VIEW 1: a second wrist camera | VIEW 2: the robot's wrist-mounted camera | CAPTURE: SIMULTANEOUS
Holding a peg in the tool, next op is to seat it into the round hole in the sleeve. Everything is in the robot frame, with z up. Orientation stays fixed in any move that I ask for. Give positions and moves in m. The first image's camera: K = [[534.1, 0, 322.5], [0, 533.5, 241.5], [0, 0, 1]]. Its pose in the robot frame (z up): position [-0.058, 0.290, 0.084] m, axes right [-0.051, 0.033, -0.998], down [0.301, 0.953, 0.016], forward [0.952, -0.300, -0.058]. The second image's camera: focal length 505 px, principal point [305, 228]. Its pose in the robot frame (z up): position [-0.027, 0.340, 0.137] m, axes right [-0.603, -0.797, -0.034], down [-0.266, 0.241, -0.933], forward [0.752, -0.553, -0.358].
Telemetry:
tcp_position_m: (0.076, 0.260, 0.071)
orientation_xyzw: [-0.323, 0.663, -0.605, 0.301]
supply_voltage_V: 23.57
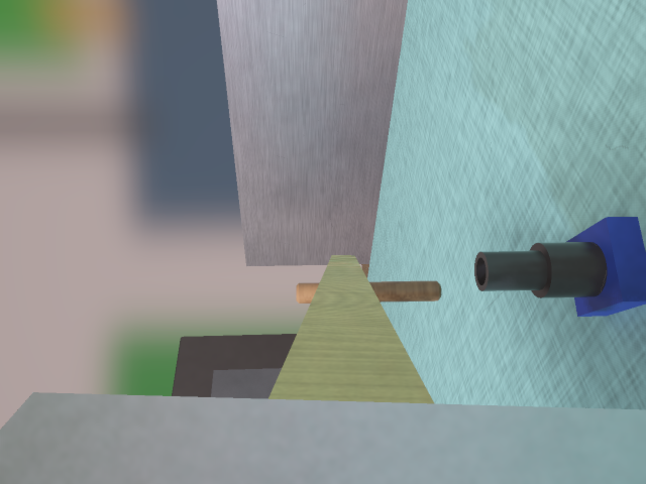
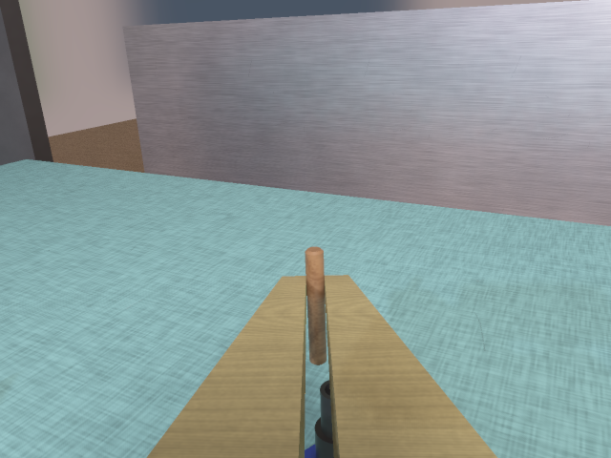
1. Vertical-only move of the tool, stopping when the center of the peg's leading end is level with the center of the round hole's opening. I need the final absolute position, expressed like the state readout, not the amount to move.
(0.076, 0.260, 0.061)
